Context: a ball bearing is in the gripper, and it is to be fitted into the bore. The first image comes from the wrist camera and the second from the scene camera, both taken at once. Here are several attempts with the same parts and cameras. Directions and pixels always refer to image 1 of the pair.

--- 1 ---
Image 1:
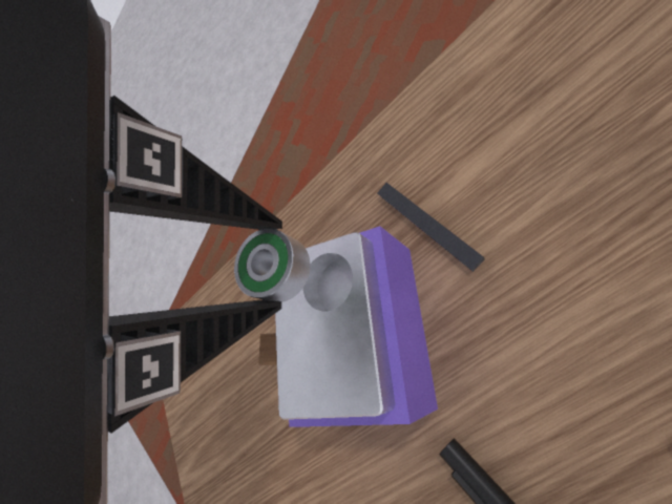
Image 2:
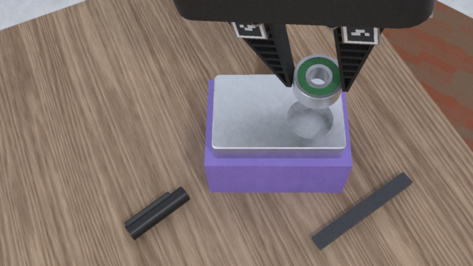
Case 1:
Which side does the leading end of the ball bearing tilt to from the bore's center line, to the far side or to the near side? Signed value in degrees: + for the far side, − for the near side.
6
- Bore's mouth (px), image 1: (326, 281)
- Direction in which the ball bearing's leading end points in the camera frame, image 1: [0.41, 0.23, 0.88]

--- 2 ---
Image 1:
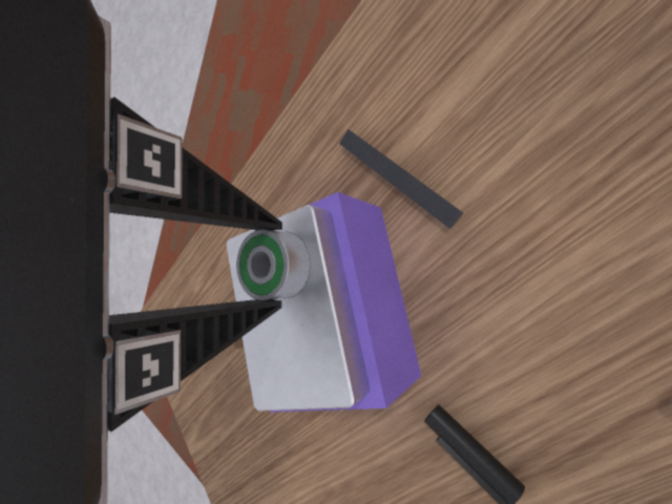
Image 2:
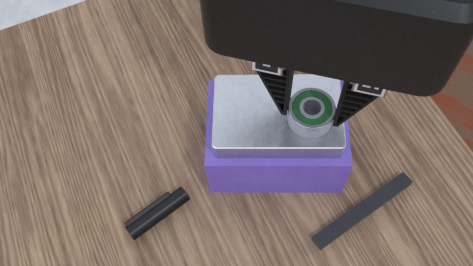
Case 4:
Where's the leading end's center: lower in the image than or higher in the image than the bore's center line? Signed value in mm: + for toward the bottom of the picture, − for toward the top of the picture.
0.0
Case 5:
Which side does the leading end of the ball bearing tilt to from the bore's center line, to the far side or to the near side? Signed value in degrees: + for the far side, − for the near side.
0
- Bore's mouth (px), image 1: (283, 264)
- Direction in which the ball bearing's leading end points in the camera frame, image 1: [0.52, 0.01, 0.86]

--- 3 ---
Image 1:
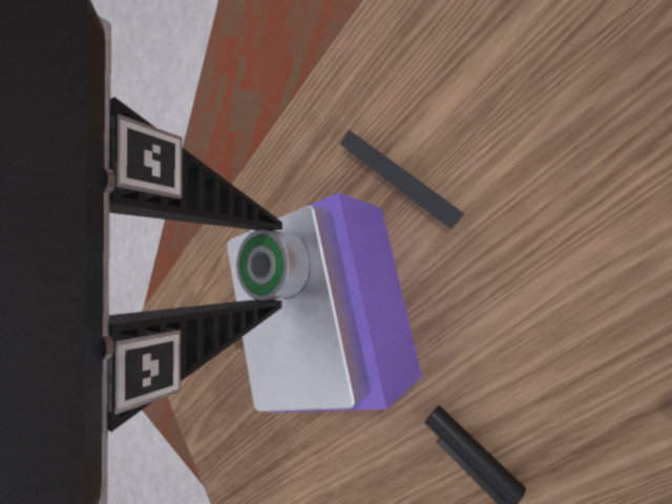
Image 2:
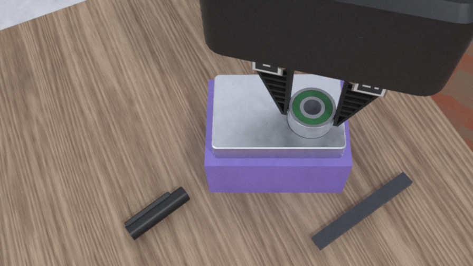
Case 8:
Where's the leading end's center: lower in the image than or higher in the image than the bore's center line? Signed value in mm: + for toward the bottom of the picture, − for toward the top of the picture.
-0.2
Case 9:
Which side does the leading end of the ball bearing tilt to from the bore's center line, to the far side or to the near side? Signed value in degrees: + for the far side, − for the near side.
0
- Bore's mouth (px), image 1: (283, 265)
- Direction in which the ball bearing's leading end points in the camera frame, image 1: [0.52, 0.01, 0.86]

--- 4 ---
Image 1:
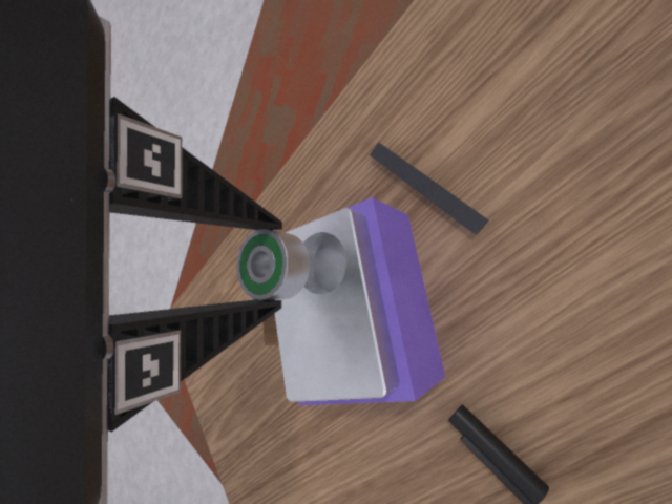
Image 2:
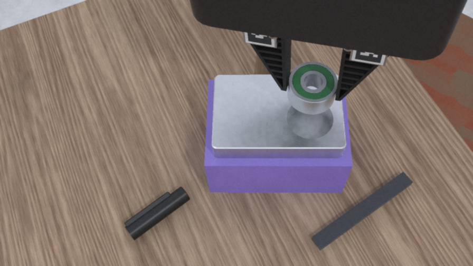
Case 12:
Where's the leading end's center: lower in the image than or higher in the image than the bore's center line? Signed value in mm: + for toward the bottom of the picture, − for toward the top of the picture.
2.8
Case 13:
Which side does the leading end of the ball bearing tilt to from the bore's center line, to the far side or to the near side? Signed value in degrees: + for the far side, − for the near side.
0
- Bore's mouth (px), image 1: (320, 263)
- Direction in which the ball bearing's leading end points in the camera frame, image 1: [0.54, 0.06, 0.84]

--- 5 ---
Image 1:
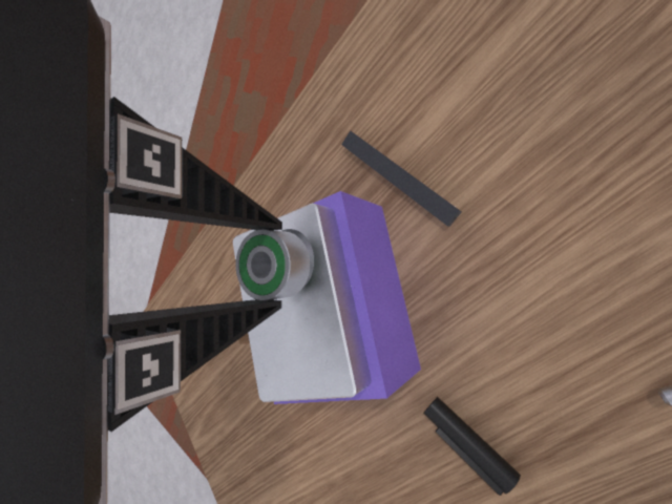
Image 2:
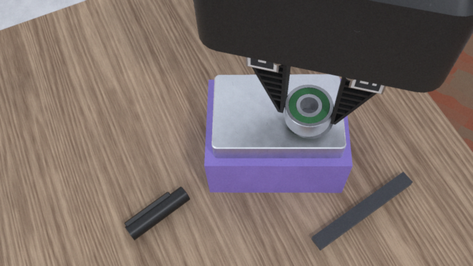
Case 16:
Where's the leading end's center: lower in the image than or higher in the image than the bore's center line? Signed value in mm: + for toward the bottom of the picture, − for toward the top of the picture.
1.6
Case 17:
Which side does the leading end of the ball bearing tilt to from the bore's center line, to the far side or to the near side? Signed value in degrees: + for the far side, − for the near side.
3
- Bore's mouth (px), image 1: (288, 261)
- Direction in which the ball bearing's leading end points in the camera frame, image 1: [0.48, -0.01, 0.88]
